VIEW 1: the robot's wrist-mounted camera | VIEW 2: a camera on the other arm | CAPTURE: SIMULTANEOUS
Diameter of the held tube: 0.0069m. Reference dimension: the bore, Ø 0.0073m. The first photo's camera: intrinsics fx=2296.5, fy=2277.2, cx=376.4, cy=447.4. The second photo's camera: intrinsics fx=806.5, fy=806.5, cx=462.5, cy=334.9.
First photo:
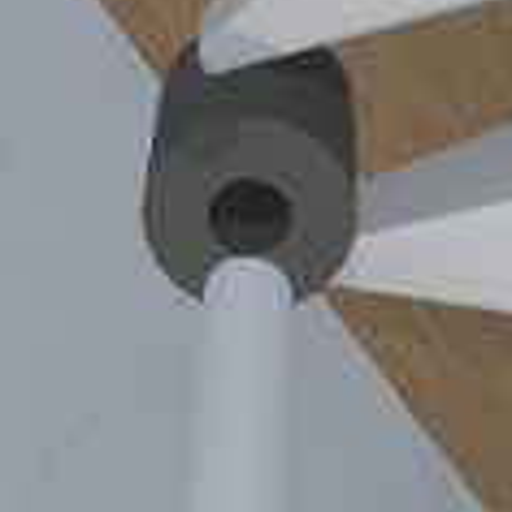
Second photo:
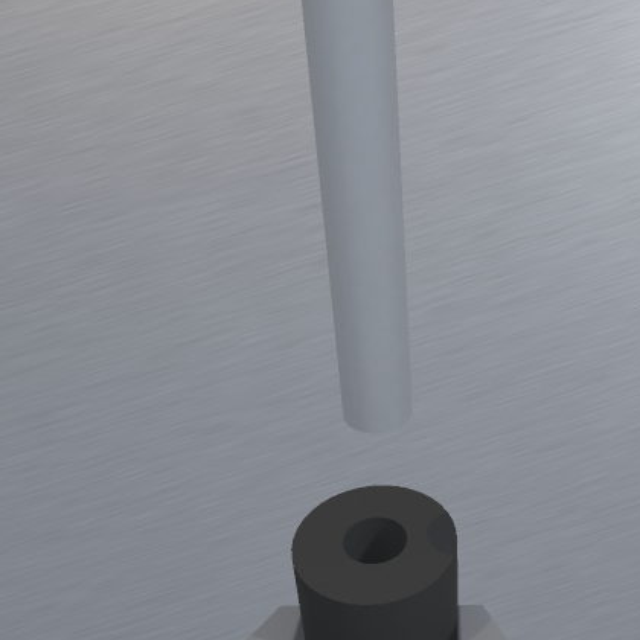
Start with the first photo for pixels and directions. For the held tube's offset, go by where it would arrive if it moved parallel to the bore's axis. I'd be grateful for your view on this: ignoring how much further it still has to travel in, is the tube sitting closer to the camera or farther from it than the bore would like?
closer
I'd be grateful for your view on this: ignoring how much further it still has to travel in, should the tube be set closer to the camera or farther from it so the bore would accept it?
farther
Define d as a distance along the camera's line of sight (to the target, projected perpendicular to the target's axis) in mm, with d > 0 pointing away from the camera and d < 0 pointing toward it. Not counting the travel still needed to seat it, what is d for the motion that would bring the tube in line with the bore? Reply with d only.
2
